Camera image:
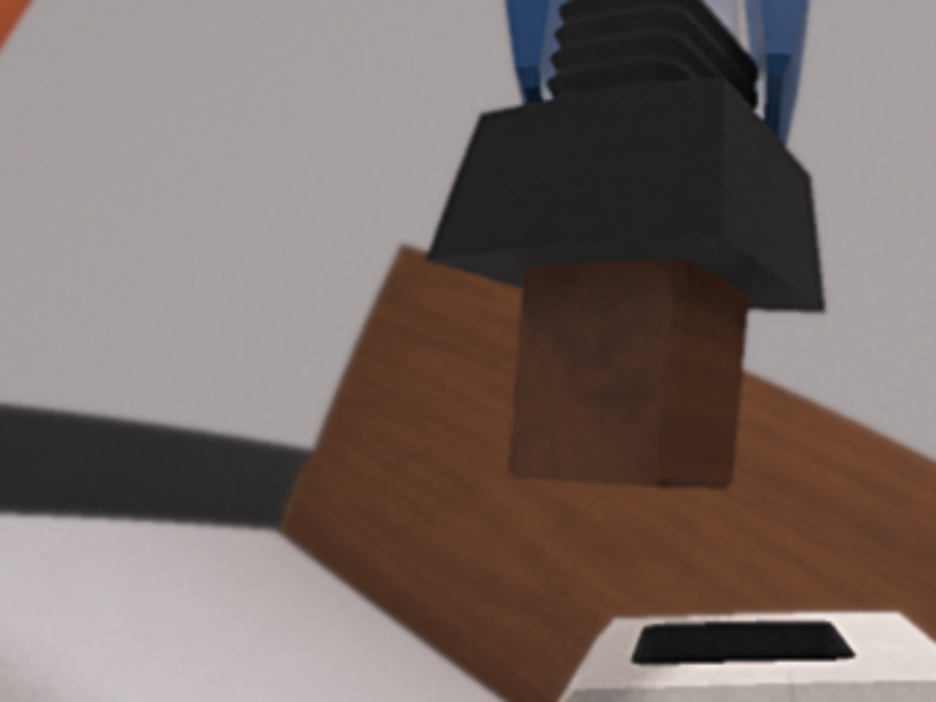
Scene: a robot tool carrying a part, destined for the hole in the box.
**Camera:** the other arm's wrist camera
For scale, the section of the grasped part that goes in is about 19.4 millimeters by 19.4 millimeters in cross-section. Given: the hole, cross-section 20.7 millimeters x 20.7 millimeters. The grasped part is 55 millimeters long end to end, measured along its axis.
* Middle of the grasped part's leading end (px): (623, 482)
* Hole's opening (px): (740, 639)
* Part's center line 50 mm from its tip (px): (664, 70)
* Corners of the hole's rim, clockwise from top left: (648, 624), (825, 620), (854, 659), (633, 665)
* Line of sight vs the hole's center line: 78°
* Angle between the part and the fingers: 29°
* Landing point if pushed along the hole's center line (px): (630, 628)
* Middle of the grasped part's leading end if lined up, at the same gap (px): (737, 480)
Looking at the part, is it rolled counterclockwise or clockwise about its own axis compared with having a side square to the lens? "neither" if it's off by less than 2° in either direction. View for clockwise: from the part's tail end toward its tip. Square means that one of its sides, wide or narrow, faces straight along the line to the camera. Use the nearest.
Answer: Clockwise
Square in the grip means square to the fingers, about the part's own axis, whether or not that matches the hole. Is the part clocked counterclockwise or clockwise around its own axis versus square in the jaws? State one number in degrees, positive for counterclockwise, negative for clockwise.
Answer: -23
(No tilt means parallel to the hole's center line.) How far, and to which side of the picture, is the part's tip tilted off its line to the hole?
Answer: 6° to the left
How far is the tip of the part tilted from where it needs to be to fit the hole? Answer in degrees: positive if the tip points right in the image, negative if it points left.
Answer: -6°
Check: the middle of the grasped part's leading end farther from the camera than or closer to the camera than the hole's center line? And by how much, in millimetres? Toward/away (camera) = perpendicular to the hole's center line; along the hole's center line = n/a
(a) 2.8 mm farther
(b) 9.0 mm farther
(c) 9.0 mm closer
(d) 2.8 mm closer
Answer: b
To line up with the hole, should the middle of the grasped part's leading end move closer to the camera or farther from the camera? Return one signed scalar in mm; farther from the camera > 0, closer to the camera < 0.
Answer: -9.0
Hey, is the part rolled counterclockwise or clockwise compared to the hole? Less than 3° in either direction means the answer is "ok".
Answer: Clockwise
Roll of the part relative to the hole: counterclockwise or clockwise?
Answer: Clockwise
